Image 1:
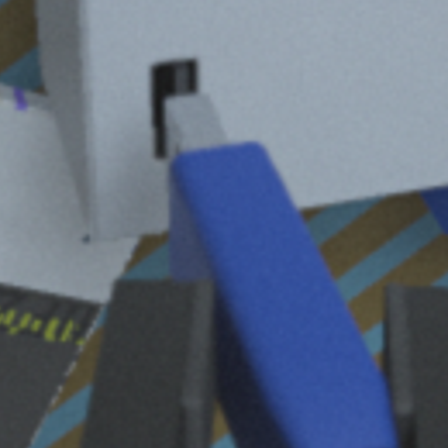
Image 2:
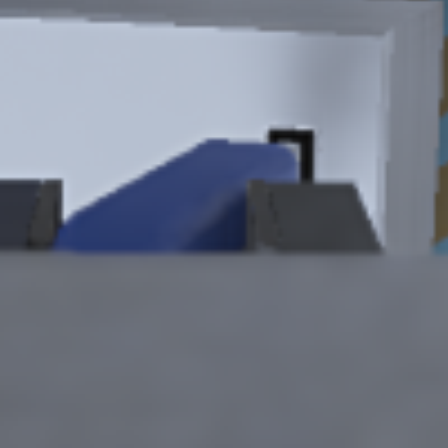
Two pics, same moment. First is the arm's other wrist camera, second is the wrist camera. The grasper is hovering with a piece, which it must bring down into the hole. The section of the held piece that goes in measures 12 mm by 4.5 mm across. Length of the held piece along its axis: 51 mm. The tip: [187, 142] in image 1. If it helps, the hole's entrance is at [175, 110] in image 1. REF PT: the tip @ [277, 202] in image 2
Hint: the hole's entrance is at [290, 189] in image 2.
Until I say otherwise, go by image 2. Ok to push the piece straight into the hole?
Yes. It's lined up and straight, so push it straight in.
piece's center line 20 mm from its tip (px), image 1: [238, 261]
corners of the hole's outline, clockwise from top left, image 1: [150, 63], [198, 57], [198, 154], [153, 161]
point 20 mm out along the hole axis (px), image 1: [222, 221]
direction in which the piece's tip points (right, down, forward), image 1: [-0.29, -0.51, 0.81]
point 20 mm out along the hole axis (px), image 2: [238, 230]
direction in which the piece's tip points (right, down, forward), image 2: [0.28, -0.18, 0.94]
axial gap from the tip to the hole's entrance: 6.3 mm
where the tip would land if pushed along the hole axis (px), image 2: [292, 190]
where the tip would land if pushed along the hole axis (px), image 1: [173, 109]
